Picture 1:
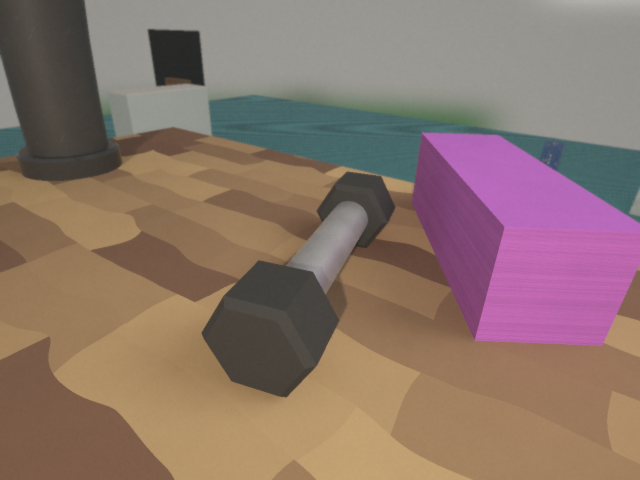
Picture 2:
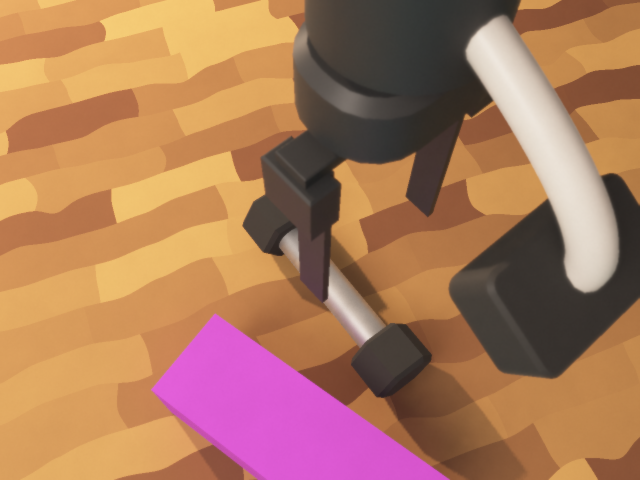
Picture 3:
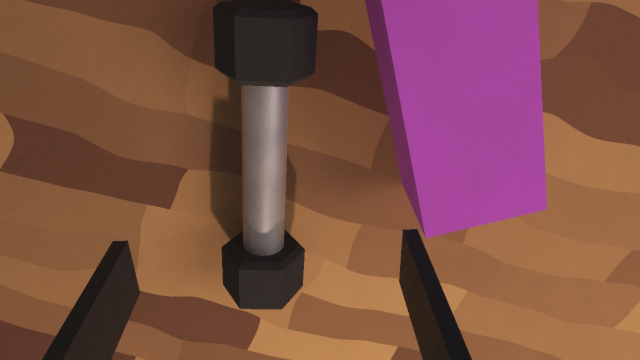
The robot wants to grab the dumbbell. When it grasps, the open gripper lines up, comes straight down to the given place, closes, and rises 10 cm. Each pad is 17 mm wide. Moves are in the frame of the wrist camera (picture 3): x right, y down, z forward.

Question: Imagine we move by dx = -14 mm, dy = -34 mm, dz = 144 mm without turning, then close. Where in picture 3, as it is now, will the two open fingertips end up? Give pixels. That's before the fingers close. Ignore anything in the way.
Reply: (208, 159) and (333, 154)

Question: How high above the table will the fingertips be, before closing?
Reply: 11 mm

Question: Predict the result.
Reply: It's held firmly, and lifts cleanly.

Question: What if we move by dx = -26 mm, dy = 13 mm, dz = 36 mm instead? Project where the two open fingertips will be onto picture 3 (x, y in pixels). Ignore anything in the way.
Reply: (98, 285) and (307, 276)

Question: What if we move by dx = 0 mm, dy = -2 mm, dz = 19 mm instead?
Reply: (159, 249) and (390, 239)

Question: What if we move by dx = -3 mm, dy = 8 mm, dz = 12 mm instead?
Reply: (138, 288) and (383, 277)

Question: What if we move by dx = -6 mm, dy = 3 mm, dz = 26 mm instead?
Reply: (148, 263) and (368, 253)
